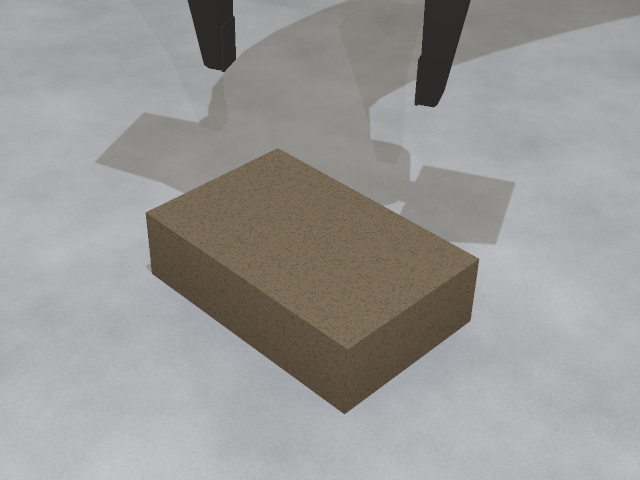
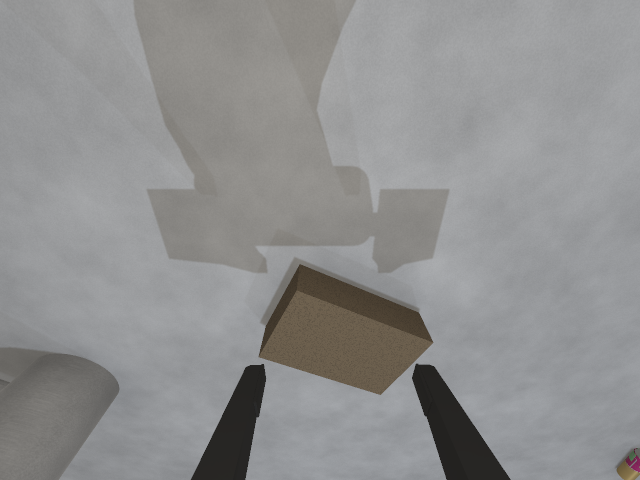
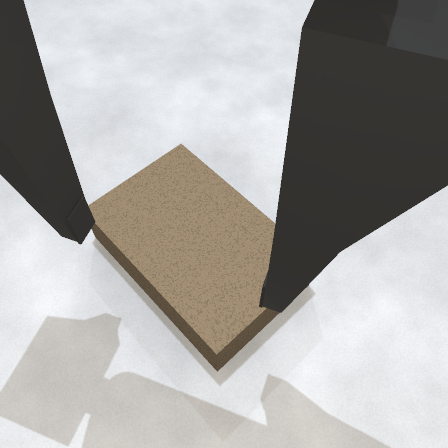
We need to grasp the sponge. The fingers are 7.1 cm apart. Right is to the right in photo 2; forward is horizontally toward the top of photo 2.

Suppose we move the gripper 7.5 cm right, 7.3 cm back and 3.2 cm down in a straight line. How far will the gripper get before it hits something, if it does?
All the way
